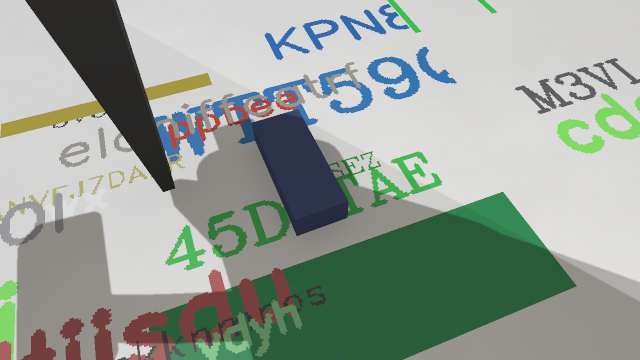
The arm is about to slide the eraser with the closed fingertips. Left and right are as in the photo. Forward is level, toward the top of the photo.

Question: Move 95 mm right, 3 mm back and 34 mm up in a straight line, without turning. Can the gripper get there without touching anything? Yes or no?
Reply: Yes
